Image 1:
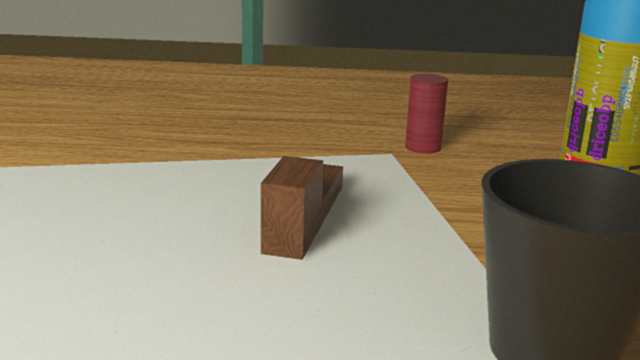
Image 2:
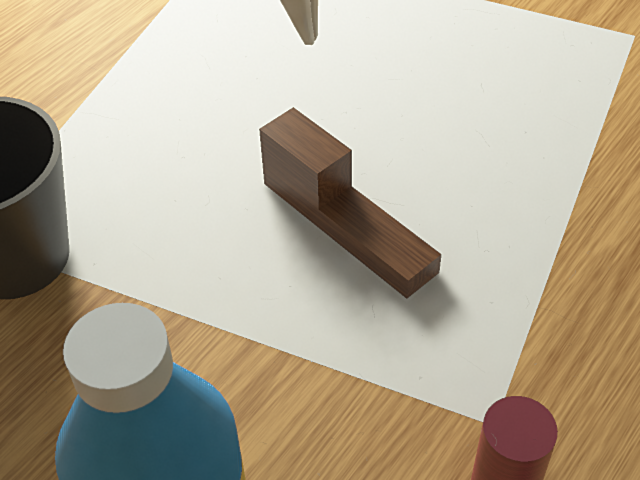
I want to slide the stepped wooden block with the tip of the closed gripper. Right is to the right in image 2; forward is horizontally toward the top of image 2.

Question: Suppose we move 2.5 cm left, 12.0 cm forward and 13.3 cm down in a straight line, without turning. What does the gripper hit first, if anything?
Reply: Nothing
